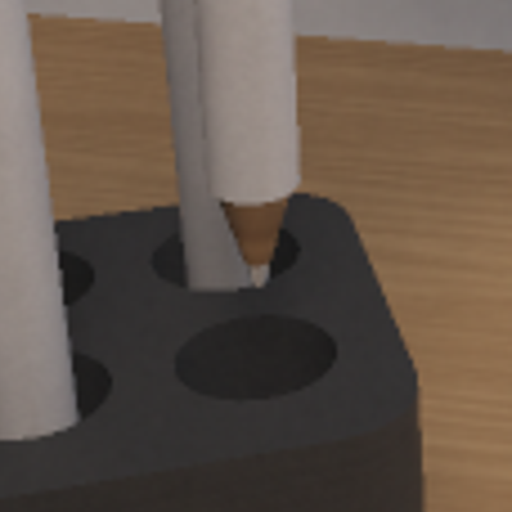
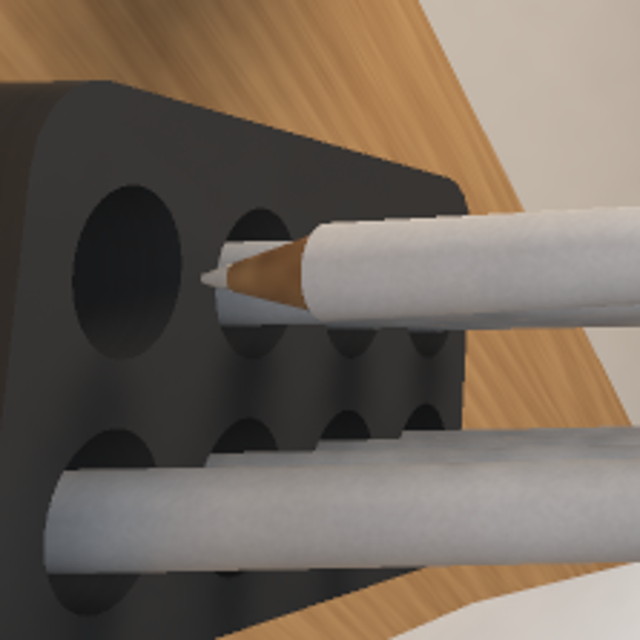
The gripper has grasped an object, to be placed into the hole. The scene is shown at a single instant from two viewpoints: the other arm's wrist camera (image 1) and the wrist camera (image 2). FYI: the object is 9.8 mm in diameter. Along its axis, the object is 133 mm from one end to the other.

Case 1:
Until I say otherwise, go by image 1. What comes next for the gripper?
It's lined up and straight, so guide it straight in.
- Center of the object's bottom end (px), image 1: (258, 284)
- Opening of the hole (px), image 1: (255, 356)
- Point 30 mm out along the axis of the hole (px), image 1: (234, 106)
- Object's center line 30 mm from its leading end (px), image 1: (244, 30)
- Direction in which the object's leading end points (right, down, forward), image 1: [-0.01, 0.91, 0.41]
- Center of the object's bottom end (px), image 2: (204, 278)
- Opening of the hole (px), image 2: (130, 271)
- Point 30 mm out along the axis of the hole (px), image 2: (423, 265)
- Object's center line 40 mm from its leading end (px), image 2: (597, 257)
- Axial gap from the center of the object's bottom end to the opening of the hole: 8 mm
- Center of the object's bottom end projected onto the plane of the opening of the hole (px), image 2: (122, 280)
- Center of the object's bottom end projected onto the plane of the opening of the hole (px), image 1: (264, 350)
